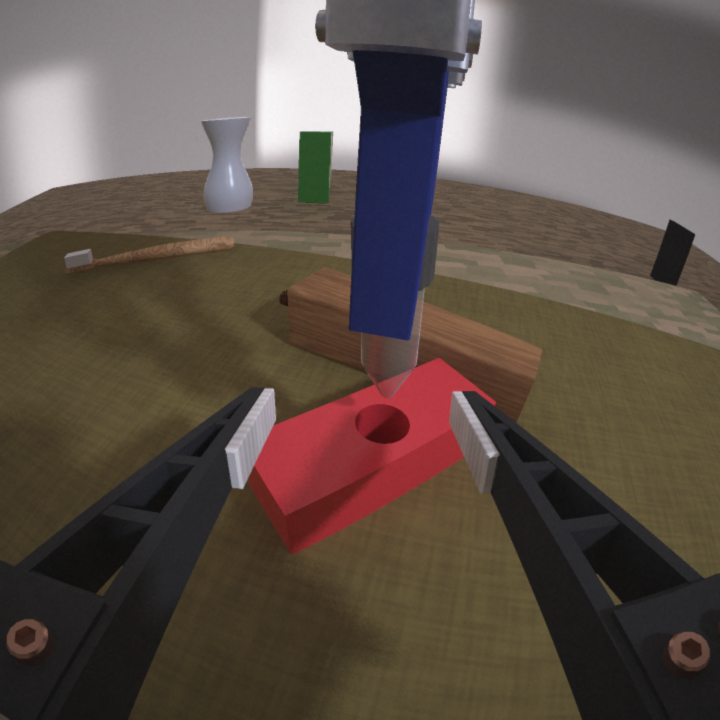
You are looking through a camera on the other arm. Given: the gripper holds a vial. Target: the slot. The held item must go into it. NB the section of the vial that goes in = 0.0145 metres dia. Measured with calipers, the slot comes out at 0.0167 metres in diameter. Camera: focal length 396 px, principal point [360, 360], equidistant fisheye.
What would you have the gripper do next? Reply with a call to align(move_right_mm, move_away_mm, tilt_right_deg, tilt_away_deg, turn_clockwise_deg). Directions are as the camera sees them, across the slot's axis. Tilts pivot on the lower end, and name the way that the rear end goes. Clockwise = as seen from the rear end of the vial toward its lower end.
align(0.0, 0.0, 4, 5, 0)

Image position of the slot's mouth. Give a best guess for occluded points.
[382, 423]

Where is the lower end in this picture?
[387, 393]

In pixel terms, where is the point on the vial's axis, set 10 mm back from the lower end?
[388, 367]

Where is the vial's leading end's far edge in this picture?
[387, 389]

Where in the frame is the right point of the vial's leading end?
[393, 394]

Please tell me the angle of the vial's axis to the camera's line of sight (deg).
43

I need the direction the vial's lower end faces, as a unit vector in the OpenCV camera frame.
[0.01, 0.75, 0.67]

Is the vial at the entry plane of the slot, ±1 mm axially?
No

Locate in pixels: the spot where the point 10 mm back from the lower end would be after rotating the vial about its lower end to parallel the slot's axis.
[391, 365]

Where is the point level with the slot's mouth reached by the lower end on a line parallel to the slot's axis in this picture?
[382, 422]
